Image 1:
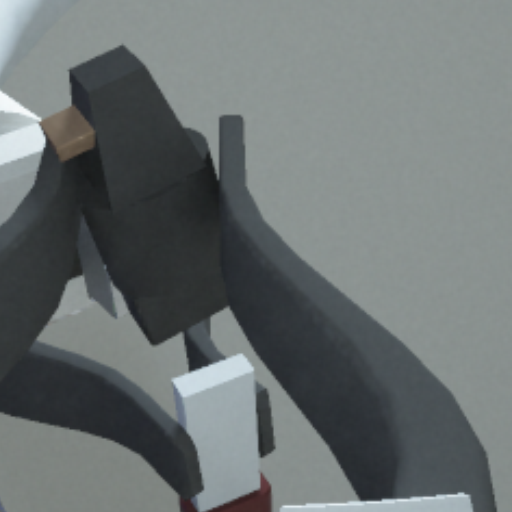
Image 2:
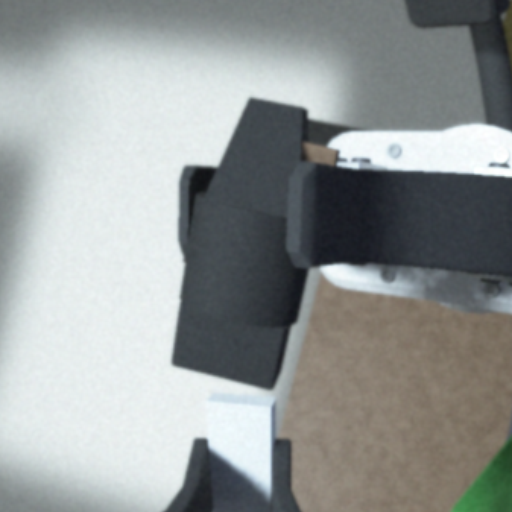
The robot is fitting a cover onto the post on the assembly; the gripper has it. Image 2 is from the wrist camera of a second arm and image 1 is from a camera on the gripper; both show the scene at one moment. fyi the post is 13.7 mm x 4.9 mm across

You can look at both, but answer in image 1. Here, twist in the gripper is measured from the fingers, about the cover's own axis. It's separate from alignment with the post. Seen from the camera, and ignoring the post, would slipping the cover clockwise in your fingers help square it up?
Yes
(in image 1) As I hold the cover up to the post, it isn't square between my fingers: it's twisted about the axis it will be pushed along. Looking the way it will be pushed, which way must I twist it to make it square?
Clockwise
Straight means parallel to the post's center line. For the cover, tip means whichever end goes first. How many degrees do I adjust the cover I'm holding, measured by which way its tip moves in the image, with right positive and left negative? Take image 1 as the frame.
-10°
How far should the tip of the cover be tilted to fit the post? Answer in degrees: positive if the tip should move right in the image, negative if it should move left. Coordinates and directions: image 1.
-10°
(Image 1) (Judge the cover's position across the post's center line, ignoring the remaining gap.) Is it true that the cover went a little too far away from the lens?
Yes
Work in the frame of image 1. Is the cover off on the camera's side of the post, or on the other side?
the other side
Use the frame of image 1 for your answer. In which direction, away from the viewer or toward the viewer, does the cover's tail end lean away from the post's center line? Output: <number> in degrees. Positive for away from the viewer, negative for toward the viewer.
-5
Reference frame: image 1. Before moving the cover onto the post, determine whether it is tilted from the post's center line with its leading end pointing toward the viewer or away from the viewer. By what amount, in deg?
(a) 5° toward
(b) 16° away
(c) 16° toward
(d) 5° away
d
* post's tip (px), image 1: x=213, y=375
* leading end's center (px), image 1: x=190, y=303
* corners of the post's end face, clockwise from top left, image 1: x=171, y=379, x=241, y=353, x=254, y=370, x=183, y=397
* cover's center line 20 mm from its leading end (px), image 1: x=159, y=220
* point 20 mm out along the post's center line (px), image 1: x=205, y=289
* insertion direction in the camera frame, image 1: [0.05, 0.91, 0.42]
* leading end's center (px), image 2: x=227, y=368
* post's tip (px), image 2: x=241, y=399
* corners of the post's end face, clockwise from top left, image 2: x=213, y=392, x=276, y=397, x=271, y=407, x=206, y=401
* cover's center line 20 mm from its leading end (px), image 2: x=246, y=266
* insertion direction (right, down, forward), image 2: [-0.02, 0.92, 0.40]
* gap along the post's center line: 10.2 mm
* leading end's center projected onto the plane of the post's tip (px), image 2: x=228, y=417
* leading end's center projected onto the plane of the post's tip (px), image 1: x=194, y=344
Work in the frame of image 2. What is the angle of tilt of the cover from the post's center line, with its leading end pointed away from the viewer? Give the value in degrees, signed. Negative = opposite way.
+2
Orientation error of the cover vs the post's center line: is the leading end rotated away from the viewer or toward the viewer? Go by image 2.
away
